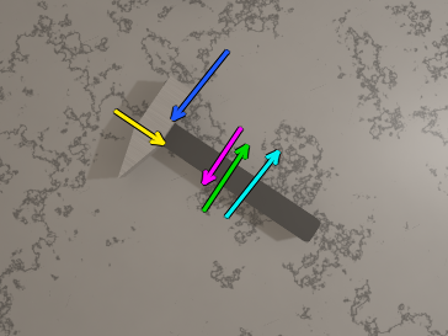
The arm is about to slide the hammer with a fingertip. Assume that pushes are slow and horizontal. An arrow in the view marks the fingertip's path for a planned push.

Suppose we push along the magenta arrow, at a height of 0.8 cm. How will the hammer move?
It slides, and turns clockwise by about 35° (seen from above).
